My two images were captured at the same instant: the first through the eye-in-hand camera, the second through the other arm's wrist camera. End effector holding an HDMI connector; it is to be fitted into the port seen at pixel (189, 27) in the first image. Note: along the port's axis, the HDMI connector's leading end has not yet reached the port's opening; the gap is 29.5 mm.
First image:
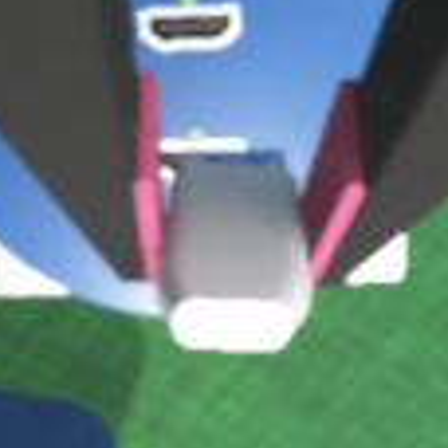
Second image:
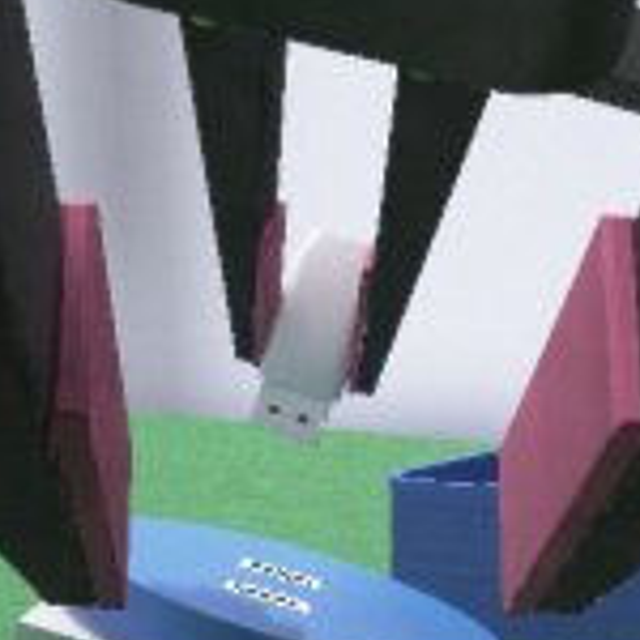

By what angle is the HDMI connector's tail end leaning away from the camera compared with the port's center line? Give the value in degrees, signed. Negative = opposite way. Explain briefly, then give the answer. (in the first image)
Tip at (234, 161)
30 mm back along its center line: (232, 272)
If it were straight, that would be at (240, 269)
The difference has a component of 3.5 px away from the camera
At about 7.52 px/mm, that's 3.5 / 7.52 = 0.5 mm
Its tail end leans asin(0.5 / 30) = 1° that way, so its tip points toward the camera
Final answer: 1

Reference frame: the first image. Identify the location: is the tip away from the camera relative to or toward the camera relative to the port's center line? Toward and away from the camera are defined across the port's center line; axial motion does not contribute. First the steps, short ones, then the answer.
The first image: tip at (234, 161), port at (189, 27)
The second image: tip at (283, 434), port at (267, 595)
Let g be the gap along the axis, d the offset away from the first image's camera, and s the offset to the right in the first image
s ≈ 7.1 mm
In the first image it looks 18.5 mm out along the axis: 0.27 g + 0.96 d - 0.08 s = 18.5
In the second image it looks 31.4 mm out along the axis: 0.98 g + 0.21 d + 0.02 s = 31.4
Solving: g = 29.4 mm, d = 11.6 mm
Final answer: away
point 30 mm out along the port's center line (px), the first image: (184, 86)
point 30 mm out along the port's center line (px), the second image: (310, 447)
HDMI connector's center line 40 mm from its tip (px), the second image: (345, 240)
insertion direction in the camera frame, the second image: [-0.27, 0.93, 0.23]
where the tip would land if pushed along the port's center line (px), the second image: (243, 575)
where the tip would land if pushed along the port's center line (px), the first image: (231, 92)
